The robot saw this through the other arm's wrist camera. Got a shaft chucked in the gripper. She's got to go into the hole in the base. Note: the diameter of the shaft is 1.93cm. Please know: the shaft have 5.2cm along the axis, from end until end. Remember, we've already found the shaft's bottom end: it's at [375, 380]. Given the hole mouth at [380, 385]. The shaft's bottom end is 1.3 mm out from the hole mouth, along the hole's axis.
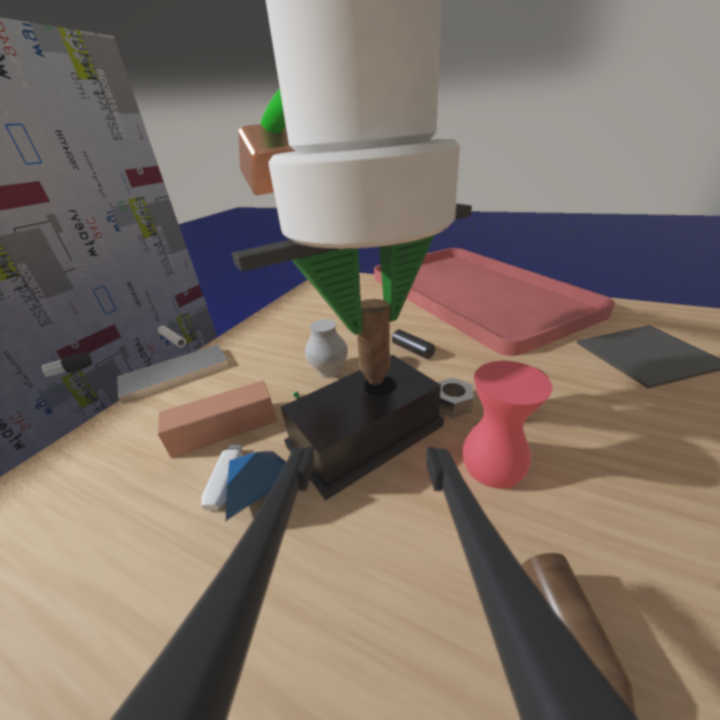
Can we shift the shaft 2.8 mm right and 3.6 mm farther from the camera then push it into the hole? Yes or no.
No. That move goes the wrong way. Move the shaft 2.8 mm right and 3.6 mm closer to the camera. Then slide it straight in.
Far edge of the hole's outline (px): [379, 376]
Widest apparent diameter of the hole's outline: 31 px
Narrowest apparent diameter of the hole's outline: 19 px
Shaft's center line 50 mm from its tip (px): [372, 308]
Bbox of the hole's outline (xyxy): [364, 376, 395, 395]
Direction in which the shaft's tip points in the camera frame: [0.06, 0.82, 0.57]
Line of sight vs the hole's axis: 52 degrees
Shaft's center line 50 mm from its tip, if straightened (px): [371, 308]
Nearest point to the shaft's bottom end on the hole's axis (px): [380, 383]
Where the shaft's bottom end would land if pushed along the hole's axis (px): [375, 382]
